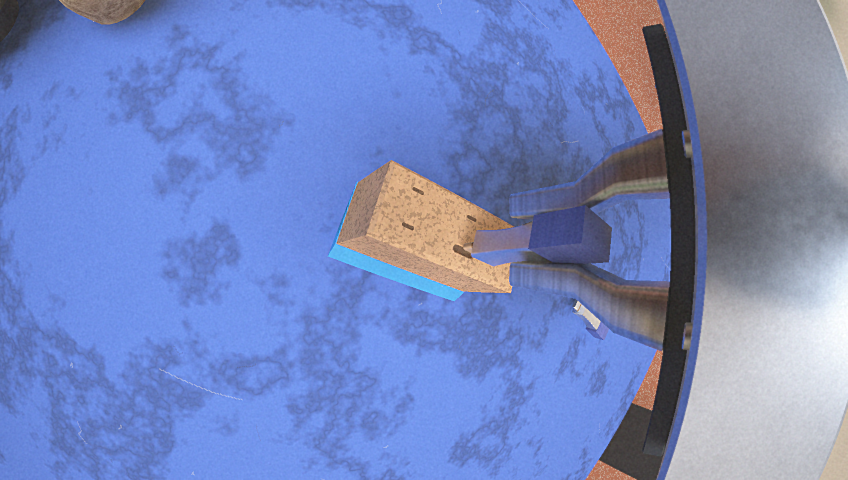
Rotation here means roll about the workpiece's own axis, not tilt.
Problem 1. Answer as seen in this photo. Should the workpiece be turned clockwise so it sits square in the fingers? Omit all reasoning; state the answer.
no

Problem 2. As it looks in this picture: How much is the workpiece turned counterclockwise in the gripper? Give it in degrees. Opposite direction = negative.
-21
